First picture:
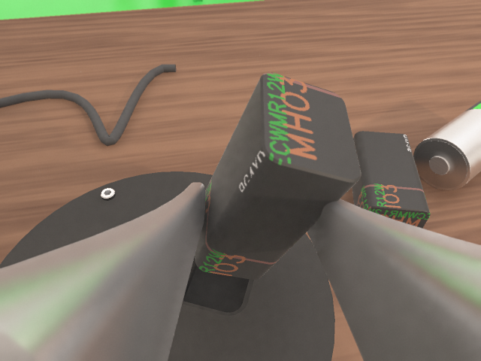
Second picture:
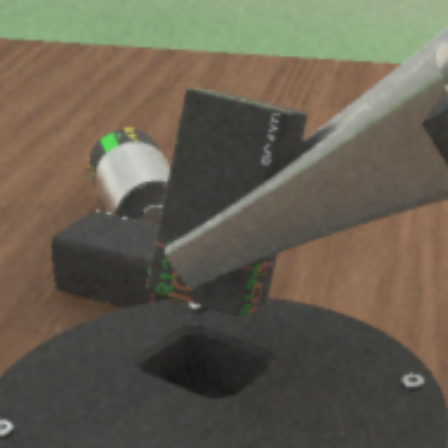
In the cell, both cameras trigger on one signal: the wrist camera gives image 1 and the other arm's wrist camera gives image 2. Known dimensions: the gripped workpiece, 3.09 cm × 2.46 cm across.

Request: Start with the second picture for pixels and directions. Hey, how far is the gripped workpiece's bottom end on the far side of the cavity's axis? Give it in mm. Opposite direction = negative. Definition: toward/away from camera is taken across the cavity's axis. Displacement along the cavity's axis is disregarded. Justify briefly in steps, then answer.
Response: The second picture: tip at [207, 297], cavity at [205, 360]
The first picture: tip at [231, 235], cavity at [217, 265]
Let g be the gap along the axis, d the offset away from the second picture's camera, and s the offset to the right in the second picture
s ≈ 1.1 mm
In the second picture it looks 18.0 mm out along the axis: 0.85 g + 0.53 d = 18.0
In the first picture it looks 5.7 mm across the axis (right is positive): 0.95 d + 0.31 s = 5.7
Solving: g = 17.7 mm, d = 5.6 mm
Final answer: 5.6
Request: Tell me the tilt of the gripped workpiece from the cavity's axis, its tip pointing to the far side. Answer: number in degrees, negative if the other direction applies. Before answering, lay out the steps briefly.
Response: If it were straight, the gripped workpiece would be seen about 61° from end-on
It's seen about 77° from end-on
Its upper end leans 77 - 61 = 16° to the far side, so its tip points to the near side
Final answer: -16
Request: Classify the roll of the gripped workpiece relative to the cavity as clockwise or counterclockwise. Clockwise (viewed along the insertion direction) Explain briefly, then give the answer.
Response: Across its tip, its midline runs from [160, 284] to [254, 311]
Matched to the cavity, that would run from [167, 283] to [248, 312]
So it's rolled about 15° counterclockwise
Final answer: counterclockwise
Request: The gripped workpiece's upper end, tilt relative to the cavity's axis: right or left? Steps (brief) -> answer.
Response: Tip at [207, 297]
50 mm back along its center line: [242, 129]
If it were straight, that would be at [201, 136]
The difference has a component of 42.2 px right
At about 3.64 px/mm, that's 42.2 / 3.64 = 11.6 mm
Its upper end leans asin(11.6 / 50) = 13° that way, so its tip points left
Final answer: right
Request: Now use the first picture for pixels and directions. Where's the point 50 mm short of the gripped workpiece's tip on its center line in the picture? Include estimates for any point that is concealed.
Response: [294, 144]
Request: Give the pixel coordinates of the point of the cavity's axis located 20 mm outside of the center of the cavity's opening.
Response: [214, 234]
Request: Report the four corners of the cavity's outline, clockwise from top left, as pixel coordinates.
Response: [199, 225], [260, 238], [238, 313], [168, 294]
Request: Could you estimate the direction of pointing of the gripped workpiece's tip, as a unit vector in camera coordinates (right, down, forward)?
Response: [-0.34, 0.57, 0.75]
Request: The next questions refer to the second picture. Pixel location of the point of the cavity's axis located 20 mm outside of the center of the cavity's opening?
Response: [203, 300]
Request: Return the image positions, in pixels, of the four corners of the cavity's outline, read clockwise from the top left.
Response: [132, 362], [191, 325], [277, 357], [221, 398]
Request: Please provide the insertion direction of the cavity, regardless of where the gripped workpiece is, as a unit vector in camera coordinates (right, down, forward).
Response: [-0.04, 0.89, 0.46]
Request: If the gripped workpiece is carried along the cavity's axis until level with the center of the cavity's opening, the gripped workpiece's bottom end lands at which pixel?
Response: [208, 349]
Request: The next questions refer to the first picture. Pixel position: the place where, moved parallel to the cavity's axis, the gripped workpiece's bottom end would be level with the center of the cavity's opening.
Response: [231, 262]
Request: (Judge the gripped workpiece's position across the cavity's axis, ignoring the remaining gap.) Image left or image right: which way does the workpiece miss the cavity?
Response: Image right
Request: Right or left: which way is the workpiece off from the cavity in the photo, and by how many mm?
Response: Right, 5.7 mm
